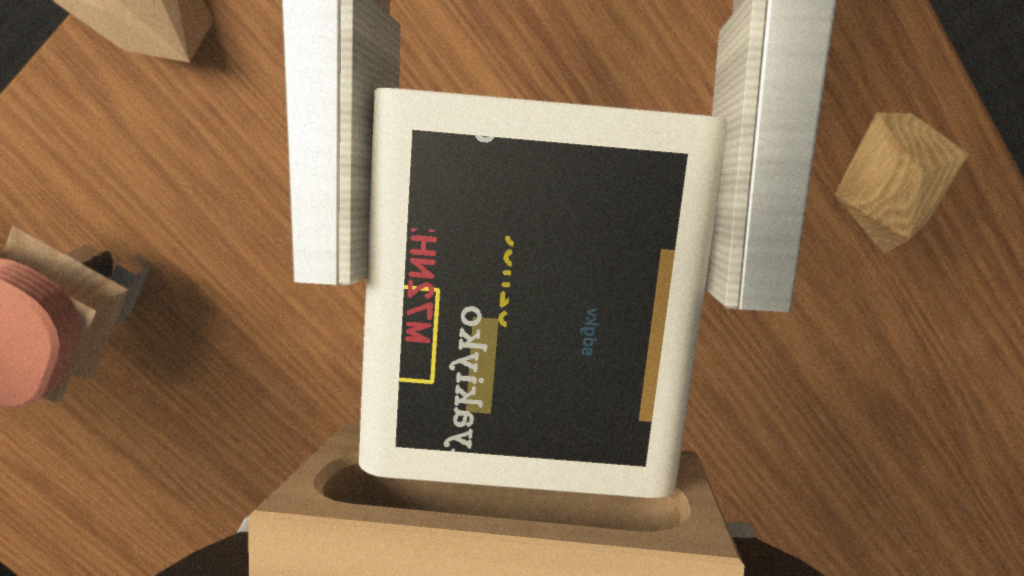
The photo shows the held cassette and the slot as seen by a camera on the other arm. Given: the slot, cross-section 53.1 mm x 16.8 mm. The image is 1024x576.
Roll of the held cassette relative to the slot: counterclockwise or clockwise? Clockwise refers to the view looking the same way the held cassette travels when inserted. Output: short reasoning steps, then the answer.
Across its leading end, its midline runs from (361, 457) to (672, 481)
Matched to the slot, that would run from (366, 449) to (676, 490)
So it's rolled about 7° counterclockwise
Answer: Counterclockwise
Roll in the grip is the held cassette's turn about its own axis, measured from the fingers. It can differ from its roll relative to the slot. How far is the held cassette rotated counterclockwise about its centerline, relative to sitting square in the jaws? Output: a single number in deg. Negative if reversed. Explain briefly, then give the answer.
Across its leading end, its midline runs from (361, 457) to (672, 481)
Square in the fingers, that would run from (366, 449) to (676, 490)
So it's rolled about 7° counterclockwise
Answer: 7
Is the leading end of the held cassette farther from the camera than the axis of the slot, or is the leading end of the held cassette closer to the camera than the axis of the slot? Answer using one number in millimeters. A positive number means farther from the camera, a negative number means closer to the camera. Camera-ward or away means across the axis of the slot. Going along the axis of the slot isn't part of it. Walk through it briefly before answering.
Leading end at (517, 469), slot at (499, 486)
Gap along the axis ≈ 1.3 mm
Pushed straight in, it lands at (517, 477)
Its miss has a component of 9.7 px farther from the camera
Scale that way ≈ 2.82 px/mm
Offset = 9.7 / 2.82 = 3.4 mm
Answer: 3.4
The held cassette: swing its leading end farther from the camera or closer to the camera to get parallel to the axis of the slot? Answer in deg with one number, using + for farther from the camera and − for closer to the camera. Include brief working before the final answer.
Leading end at (517, 469)
50 mm back along its center line: (548, 139)
If it were straight, that would be at (533, 139)
The difference has a component of 1.7 px closer to the camera
At about 0.57 px/mm, that's 1.7 / 0.57 = 3.0 mm
Its back end leans asin(3.0 / 50) = 3° that way, so its leading end points farther from the camera
Answer: -3
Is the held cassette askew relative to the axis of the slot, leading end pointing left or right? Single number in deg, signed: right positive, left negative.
-2
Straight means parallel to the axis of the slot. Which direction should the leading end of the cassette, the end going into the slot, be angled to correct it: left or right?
right
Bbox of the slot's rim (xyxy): [322, 454, 681, 526]
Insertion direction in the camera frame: [-0.04, 0.99, 0.14]
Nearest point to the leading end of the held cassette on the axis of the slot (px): (500, 478)
